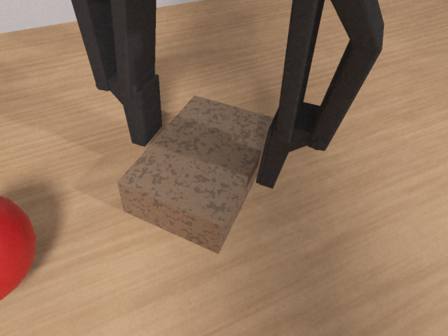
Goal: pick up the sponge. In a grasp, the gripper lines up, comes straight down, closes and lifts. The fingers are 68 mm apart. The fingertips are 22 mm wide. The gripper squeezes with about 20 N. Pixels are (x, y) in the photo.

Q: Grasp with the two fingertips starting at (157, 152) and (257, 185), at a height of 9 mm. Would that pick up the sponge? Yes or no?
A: Yes
